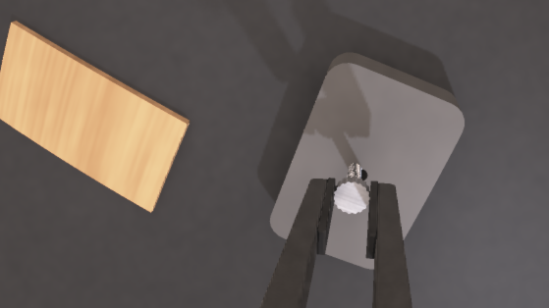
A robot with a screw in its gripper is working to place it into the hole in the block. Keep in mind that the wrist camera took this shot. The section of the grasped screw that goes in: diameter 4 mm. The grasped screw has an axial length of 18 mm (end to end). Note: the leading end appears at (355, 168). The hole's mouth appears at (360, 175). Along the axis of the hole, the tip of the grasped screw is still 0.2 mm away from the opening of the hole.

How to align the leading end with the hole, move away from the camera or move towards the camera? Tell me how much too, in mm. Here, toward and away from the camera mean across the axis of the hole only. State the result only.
Away, 2 mm
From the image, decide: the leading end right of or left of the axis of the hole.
Left
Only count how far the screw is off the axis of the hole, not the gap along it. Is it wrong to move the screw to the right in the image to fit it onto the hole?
No
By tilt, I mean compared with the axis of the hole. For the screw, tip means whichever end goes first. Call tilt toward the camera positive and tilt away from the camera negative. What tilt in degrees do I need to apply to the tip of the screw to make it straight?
+2.1°
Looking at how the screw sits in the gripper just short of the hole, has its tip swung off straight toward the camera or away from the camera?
Its tip has swung 2.1° away from the camera.
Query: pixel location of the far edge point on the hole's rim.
(359, 181)
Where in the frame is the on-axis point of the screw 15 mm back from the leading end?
(352, 192)
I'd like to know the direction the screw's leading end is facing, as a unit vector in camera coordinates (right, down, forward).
[0.11, -0.33, 0.94]
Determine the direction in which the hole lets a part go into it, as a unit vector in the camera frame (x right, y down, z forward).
[0.11, -0.37, 0.92]
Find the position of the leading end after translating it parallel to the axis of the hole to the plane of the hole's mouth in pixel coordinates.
(355, 168)
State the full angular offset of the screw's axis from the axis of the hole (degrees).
2.1°
